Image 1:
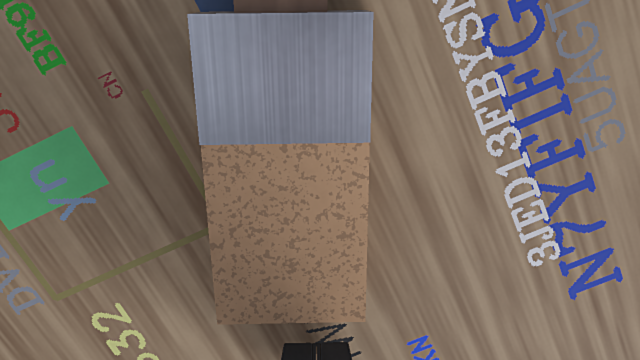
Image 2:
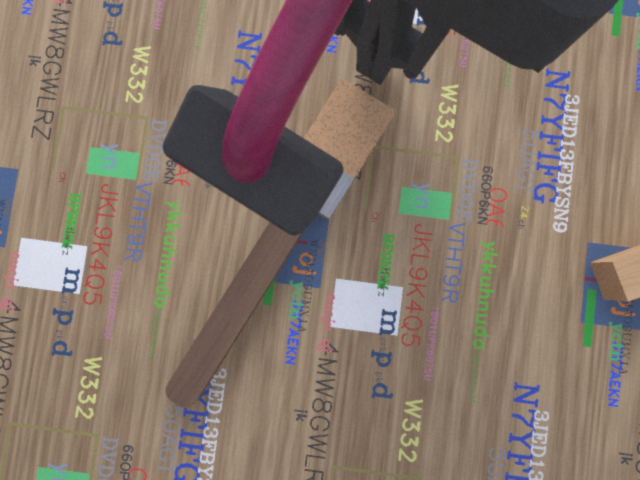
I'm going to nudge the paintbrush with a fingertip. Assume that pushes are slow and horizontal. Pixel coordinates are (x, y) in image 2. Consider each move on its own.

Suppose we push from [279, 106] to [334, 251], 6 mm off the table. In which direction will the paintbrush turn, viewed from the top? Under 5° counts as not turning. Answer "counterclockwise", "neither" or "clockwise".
clockwise

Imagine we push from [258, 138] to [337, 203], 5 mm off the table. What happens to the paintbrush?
It slides, and turns clockwise by about 20° (seen from above).

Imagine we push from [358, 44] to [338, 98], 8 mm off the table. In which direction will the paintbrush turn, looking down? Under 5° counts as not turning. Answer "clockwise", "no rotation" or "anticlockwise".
no rotation

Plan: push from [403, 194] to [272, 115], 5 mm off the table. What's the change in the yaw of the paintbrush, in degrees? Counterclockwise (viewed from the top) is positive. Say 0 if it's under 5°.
34

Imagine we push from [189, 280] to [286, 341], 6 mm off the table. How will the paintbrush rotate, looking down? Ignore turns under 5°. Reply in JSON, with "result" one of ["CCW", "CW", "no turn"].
{"result": "CCW"}

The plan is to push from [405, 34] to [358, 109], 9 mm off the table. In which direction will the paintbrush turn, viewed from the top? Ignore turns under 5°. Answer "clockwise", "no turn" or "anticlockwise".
no turn
